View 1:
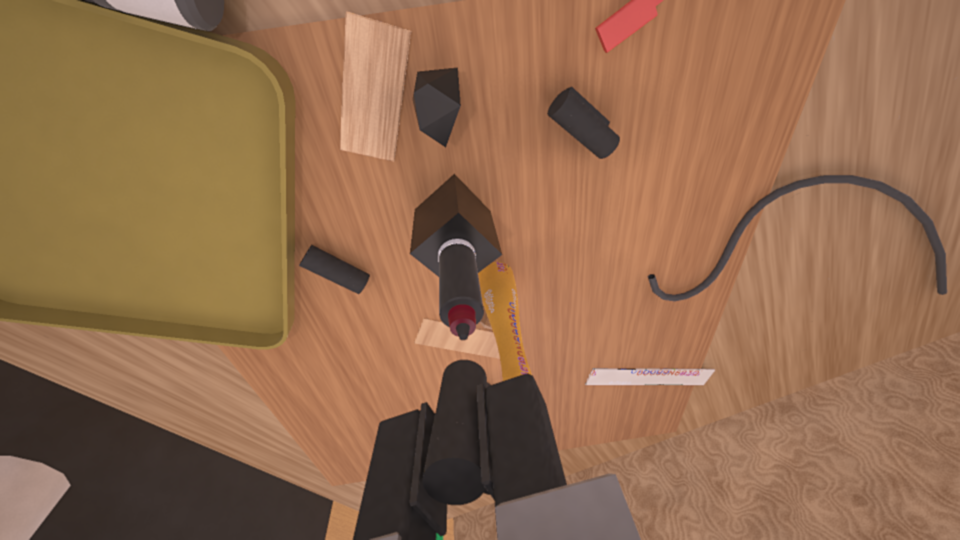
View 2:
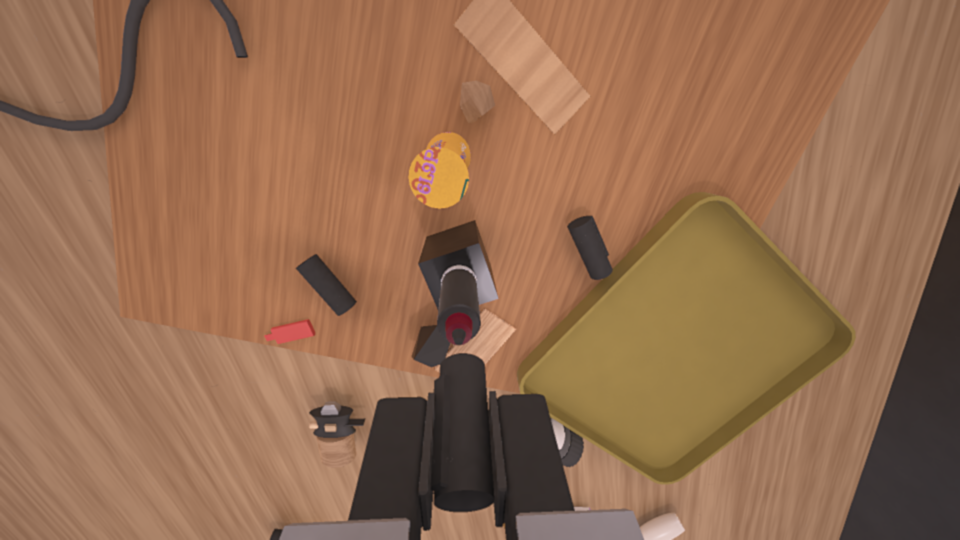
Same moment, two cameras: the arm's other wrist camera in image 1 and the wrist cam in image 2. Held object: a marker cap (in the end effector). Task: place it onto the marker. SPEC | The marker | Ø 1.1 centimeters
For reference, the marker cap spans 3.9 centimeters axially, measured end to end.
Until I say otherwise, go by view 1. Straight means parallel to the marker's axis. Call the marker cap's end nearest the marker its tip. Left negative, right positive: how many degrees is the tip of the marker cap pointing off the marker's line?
6°
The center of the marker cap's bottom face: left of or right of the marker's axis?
left
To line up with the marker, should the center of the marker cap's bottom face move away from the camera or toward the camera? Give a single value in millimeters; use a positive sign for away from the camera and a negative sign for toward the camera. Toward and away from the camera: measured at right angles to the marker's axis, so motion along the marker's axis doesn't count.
-1.6
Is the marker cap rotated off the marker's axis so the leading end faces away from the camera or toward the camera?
away
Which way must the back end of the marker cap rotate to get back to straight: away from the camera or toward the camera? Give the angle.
Away from the camera, 17°
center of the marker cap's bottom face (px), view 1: [464, 377]
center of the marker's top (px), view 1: [463, 337]
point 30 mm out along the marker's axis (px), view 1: [469, 411]
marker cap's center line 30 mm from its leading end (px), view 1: [457, 451]
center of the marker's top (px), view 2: [458, 341]
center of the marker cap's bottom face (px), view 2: [462, 366]
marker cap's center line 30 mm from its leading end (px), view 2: [463, 463]
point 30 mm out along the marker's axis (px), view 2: [458, 398]
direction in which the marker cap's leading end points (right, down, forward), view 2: [-0.05, -0.63, 0.77]
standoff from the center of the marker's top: 16.6 mm
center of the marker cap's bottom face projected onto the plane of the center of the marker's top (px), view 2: [462, 338]
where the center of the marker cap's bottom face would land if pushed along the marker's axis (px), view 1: [461, 340]
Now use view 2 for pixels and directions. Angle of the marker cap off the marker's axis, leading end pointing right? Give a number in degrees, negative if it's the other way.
0
